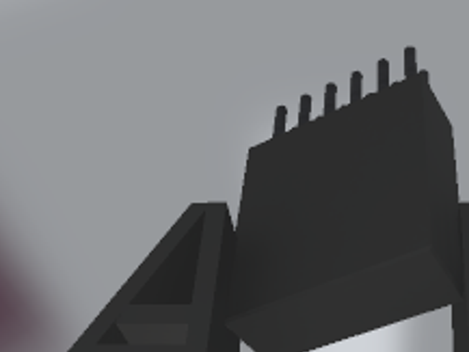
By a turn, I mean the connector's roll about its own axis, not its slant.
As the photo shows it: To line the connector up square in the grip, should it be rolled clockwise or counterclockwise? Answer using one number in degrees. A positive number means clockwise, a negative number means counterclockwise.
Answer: +28
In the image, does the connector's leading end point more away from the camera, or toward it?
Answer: Away
